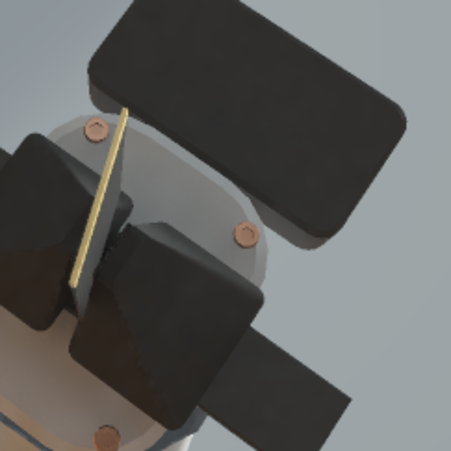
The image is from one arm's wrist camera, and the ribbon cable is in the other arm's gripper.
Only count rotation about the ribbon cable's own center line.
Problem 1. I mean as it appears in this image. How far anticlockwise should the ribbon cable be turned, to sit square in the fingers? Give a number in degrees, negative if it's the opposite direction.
-19

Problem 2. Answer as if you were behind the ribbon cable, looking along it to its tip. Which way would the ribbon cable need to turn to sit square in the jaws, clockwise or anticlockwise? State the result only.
anticlockwise
